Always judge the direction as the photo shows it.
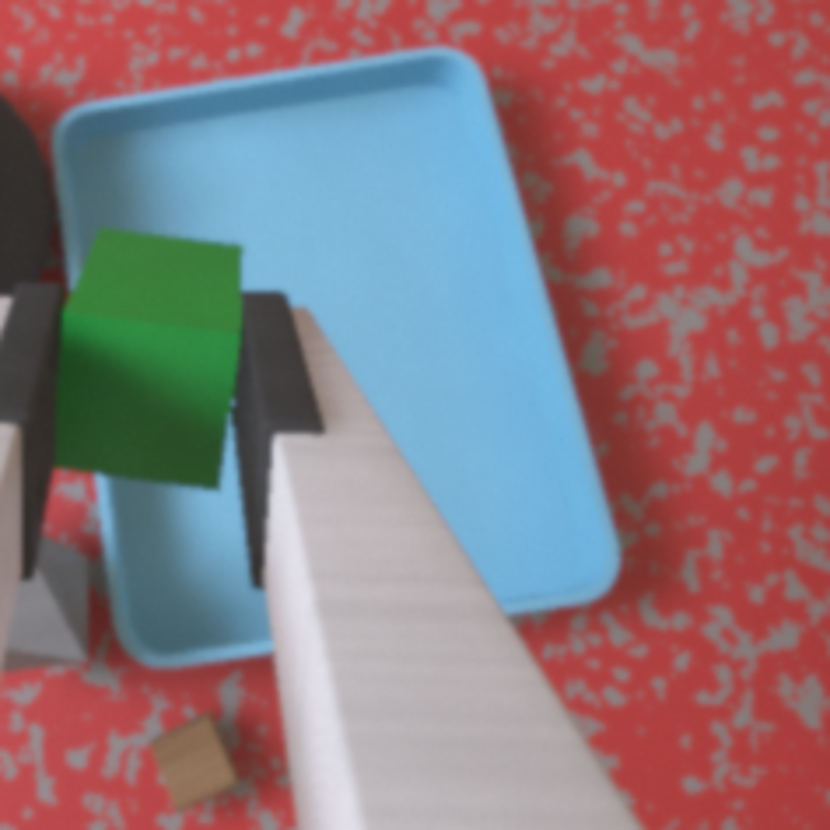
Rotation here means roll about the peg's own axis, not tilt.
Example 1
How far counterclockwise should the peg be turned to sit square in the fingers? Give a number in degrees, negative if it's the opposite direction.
4
